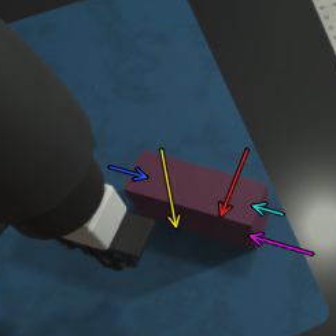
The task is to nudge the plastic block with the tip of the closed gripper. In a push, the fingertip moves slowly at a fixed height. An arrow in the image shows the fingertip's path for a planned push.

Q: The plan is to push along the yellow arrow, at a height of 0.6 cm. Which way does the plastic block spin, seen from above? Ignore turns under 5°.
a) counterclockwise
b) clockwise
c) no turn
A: a
